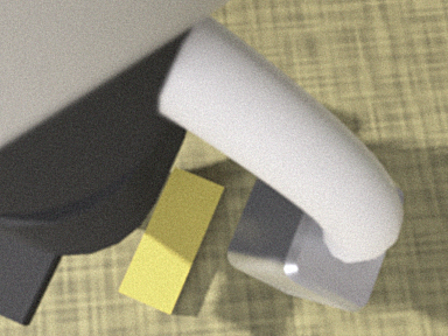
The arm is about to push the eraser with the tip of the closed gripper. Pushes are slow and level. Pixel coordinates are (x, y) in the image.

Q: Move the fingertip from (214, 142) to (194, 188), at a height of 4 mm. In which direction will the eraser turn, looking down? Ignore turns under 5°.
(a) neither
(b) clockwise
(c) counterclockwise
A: a
